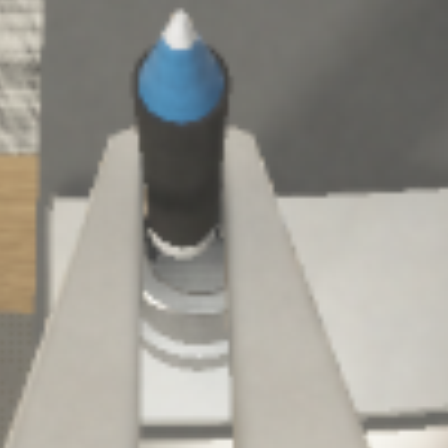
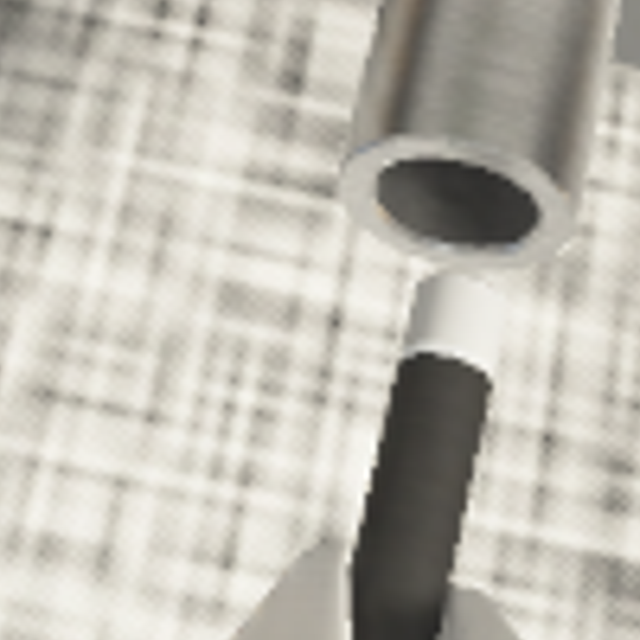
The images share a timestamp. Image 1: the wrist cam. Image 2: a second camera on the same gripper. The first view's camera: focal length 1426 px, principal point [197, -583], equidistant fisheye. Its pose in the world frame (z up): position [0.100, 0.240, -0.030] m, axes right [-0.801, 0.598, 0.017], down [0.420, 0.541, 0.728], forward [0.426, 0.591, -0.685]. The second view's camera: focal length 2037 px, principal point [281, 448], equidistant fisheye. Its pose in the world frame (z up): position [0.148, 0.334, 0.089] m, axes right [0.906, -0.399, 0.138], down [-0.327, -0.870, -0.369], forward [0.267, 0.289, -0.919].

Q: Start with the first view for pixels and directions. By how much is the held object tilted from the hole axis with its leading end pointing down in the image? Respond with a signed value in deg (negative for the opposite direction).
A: 0
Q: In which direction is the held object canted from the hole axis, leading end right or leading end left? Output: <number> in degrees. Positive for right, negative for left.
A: 0
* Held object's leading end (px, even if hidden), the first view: [183, 228]
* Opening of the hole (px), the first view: [200, 239]
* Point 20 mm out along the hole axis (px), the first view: [201, 210]
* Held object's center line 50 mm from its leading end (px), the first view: [181, 136]
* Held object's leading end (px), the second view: [463, 289]
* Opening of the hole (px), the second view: [455, 208]
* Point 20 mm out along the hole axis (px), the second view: [409, 408]
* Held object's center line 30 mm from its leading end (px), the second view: [392, 608]
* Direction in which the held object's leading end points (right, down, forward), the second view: [0.23, -0.89, 0.39]
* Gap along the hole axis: 7.5 mm
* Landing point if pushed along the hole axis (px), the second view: [479, 216]
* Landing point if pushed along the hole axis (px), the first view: [183, 238]
